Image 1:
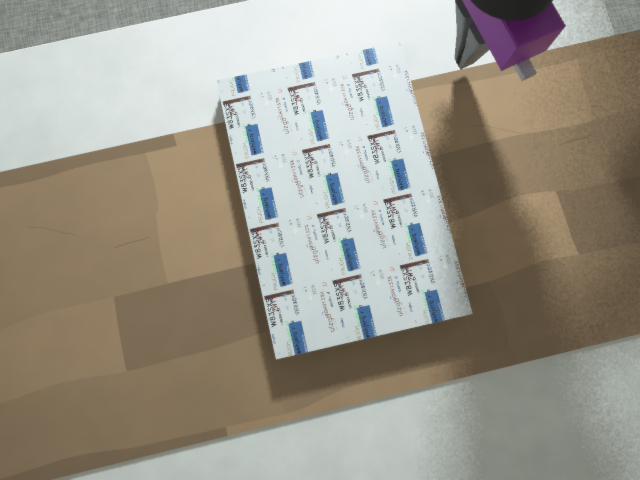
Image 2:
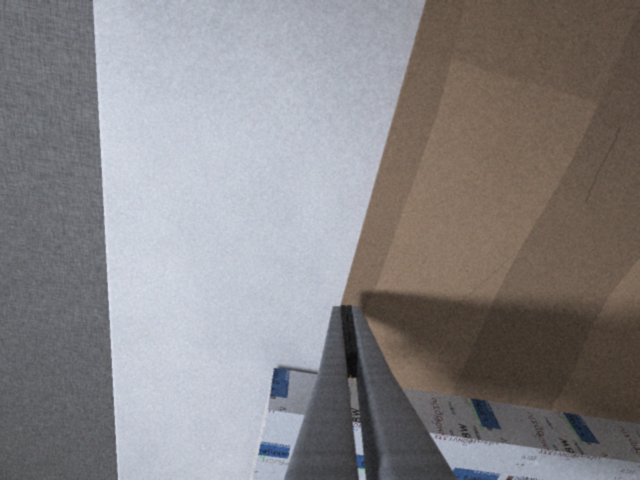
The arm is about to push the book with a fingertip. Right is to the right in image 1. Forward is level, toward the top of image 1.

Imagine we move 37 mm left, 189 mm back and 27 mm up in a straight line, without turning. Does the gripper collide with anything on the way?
No.
